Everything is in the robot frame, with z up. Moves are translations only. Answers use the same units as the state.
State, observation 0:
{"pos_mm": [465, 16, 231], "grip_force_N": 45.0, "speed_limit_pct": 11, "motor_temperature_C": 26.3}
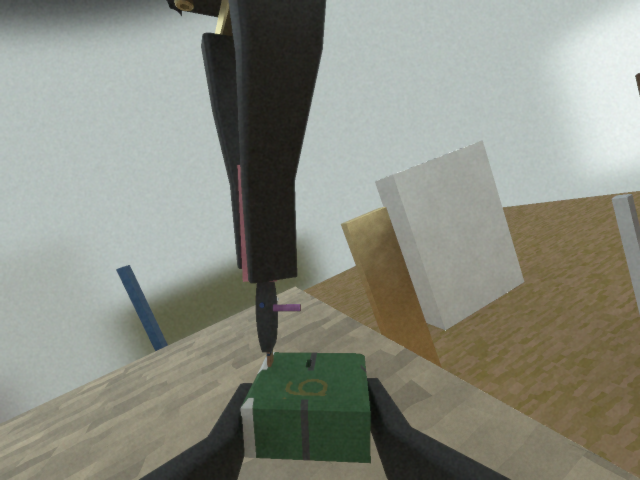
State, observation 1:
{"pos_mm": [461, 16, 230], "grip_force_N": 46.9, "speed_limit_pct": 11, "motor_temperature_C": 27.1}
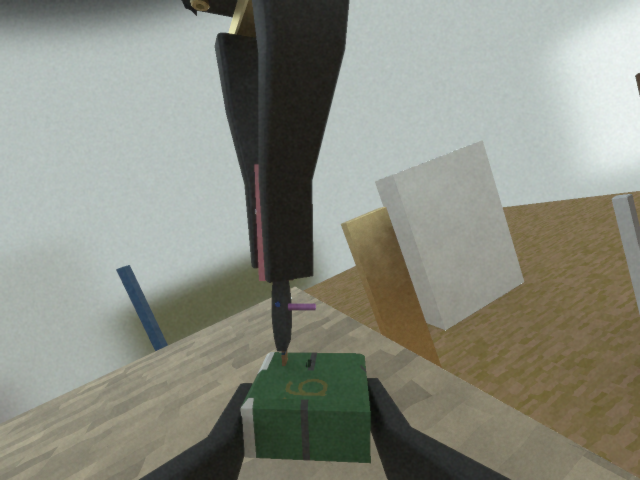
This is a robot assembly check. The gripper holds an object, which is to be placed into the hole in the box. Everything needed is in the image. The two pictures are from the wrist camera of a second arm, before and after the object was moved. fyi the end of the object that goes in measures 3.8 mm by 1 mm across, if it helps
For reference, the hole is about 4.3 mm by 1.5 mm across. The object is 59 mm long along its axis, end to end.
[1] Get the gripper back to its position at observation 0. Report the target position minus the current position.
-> [4, 0, 1]
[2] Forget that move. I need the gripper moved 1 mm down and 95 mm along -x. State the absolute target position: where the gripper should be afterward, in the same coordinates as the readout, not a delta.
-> [366, 16, 229]
